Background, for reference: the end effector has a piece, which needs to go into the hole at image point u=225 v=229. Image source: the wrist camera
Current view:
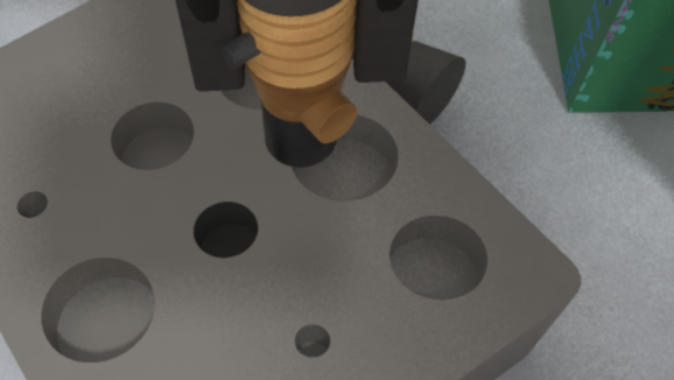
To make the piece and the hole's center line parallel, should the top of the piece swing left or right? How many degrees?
0°
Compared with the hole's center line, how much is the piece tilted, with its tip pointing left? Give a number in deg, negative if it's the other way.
0
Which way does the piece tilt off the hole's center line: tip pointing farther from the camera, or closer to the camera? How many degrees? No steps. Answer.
0°
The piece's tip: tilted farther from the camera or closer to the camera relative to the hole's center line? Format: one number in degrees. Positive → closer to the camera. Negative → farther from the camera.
0
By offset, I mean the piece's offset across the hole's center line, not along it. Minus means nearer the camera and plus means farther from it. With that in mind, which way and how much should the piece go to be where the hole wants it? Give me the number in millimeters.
-2.2 mm
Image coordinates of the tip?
(301, 139)
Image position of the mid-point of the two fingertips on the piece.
(298, 59)
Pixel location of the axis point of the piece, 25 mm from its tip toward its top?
(296, 2)
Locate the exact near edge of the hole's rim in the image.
(228, 257)
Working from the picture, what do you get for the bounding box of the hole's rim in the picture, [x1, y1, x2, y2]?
[193, 201, 258, 257]
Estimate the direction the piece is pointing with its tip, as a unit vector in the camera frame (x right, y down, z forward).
[0.08, 0.42, 0.90]
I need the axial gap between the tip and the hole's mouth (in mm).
18.8 mm
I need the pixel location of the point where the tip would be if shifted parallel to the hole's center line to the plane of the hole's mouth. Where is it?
(303, 208)
